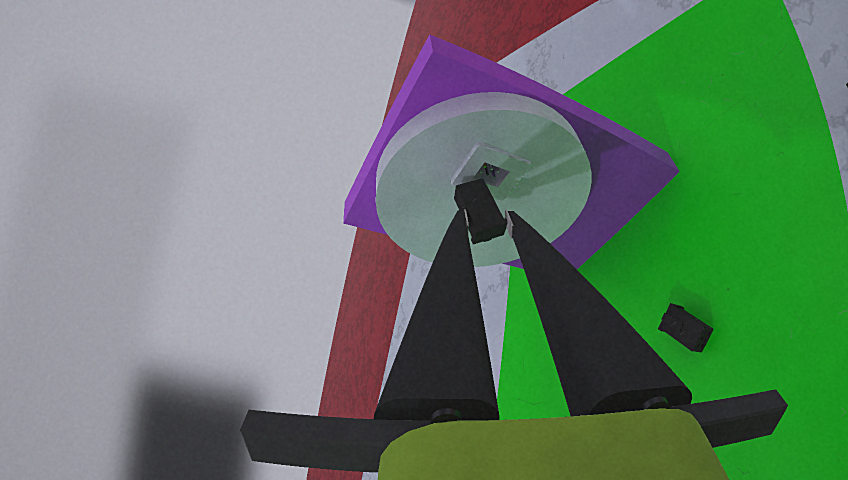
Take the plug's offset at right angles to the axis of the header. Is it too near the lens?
No

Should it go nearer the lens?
Yes

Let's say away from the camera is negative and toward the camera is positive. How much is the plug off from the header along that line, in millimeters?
-1 mm

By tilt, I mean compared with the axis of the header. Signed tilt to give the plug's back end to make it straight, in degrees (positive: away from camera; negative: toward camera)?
-15°

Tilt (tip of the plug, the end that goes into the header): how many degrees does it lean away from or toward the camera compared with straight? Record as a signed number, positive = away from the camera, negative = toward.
-15°

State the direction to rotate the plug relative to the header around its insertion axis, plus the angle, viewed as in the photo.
clockwise, 26°

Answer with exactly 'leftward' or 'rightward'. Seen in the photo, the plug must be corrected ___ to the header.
rightward

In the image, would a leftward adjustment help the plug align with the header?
No

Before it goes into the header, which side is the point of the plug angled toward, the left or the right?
It's angled toward the left.
